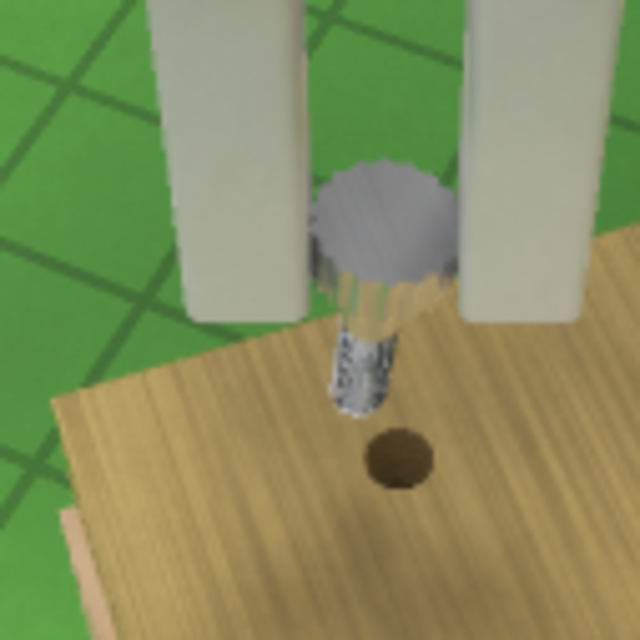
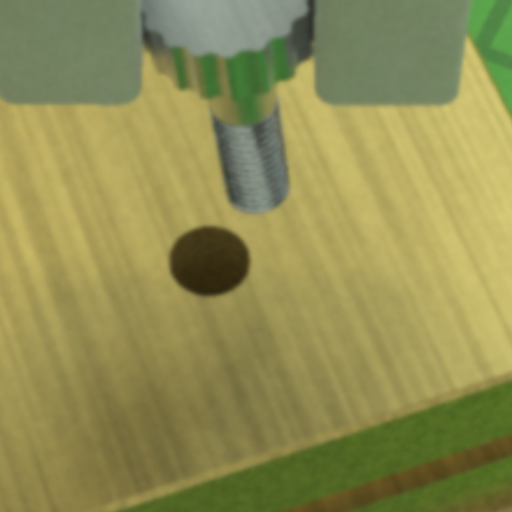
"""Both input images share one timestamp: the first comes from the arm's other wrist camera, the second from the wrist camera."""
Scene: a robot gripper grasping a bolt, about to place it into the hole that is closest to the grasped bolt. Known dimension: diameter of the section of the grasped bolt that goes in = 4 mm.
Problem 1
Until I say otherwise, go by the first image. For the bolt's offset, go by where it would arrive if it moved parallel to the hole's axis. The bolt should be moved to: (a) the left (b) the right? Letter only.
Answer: b

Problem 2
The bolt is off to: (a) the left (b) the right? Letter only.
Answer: a

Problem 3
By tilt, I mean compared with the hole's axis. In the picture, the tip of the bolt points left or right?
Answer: left

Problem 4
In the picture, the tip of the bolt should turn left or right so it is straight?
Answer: right
